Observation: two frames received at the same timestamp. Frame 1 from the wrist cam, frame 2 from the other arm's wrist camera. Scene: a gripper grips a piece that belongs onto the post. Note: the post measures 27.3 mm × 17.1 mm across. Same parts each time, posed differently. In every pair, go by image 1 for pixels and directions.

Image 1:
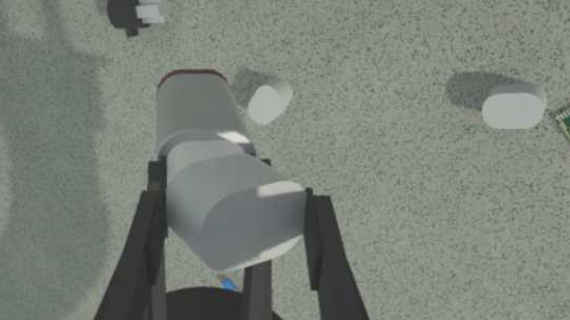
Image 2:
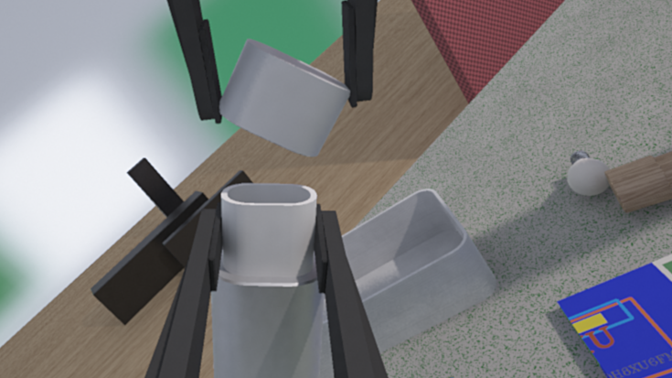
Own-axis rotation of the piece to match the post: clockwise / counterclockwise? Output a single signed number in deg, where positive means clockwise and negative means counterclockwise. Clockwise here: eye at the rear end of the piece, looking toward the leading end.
0
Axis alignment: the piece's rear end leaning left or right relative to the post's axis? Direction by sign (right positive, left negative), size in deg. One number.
+24
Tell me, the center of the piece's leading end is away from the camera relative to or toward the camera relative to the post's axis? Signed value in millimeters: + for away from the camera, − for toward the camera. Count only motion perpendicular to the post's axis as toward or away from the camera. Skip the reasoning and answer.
-7
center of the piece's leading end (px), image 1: [215, 193]
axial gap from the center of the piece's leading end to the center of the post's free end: 17 mm

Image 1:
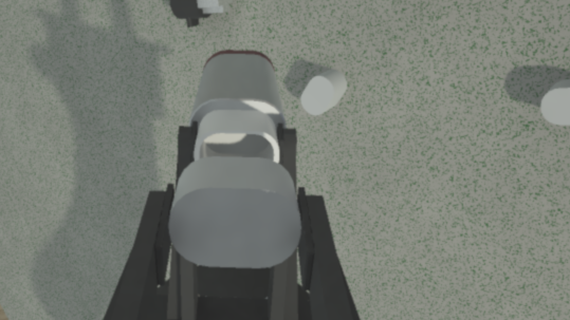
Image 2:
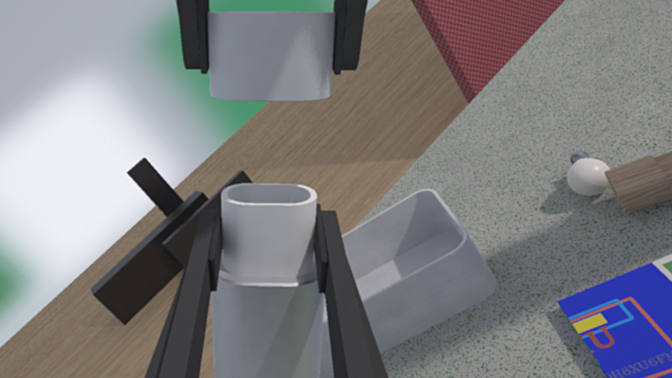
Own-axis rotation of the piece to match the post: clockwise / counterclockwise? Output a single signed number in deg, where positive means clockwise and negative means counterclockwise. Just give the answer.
0
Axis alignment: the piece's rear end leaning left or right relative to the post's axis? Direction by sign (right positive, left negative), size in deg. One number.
0
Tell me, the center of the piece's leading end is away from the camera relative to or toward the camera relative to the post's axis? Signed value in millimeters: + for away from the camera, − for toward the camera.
0
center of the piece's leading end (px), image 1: [235, 193]
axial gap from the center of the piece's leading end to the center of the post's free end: 28 mm

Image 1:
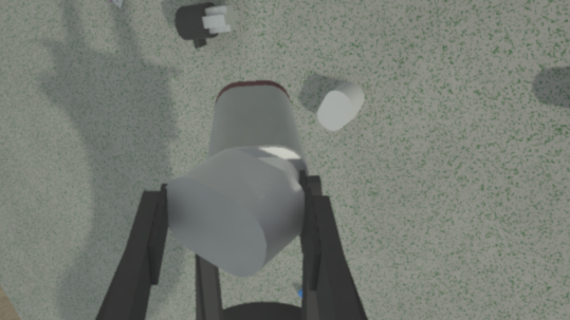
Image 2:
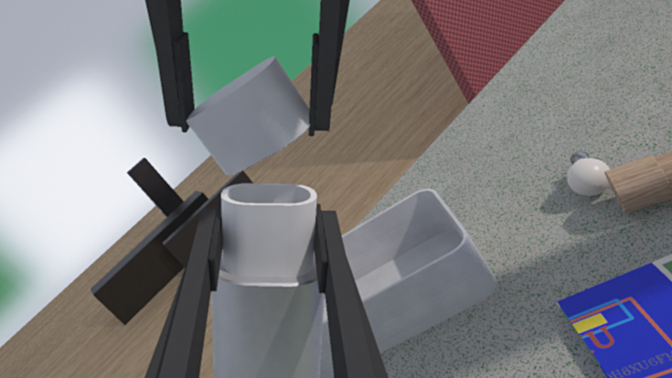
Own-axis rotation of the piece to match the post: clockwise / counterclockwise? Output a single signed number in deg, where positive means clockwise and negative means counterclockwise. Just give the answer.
-14
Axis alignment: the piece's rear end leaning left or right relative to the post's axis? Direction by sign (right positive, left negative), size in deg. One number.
-34
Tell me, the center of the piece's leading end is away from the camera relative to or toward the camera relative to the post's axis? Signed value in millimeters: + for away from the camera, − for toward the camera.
-11
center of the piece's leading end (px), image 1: [256, 194]
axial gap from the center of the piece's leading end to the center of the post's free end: 11 mm

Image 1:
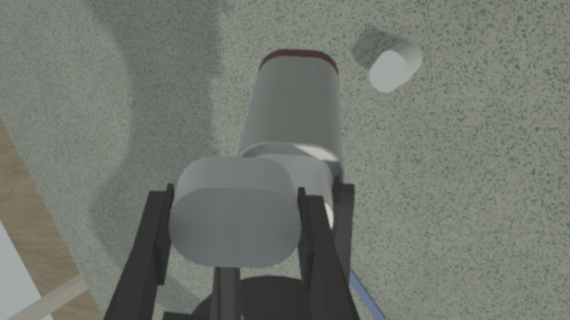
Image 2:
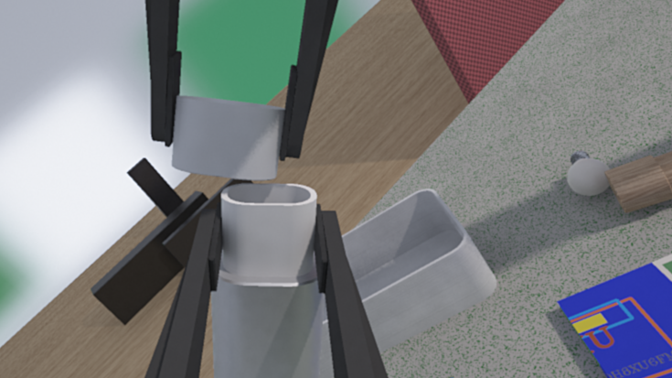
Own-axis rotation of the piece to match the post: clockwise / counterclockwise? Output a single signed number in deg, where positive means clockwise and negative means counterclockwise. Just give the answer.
0
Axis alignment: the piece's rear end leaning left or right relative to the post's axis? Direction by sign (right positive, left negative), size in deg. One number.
+6
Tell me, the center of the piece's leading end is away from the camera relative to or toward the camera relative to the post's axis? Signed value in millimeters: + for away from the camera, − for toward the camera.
-8
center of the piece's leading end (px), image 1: [235, 193]
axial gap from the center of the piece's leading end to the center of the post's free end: 4 mm

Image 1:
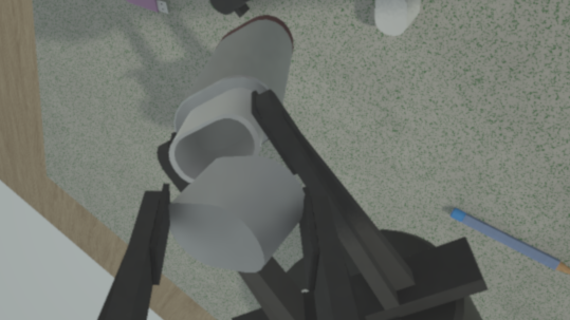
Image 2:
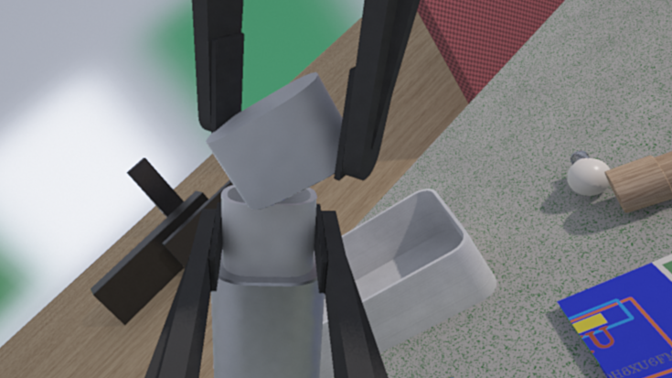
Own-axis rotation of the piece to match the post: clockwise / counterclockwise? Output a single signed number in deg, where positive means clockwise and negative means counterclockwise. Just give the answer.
-7
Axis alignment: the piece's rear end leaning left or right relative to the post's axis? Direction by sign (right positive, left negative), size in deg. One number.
-22
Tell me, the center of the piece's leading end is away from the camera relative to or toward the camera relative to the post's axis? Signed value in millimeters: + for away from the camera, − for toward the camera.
+2
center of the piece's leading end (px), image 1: [256, 188]
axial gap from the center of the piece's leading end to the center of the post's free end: 10 mm
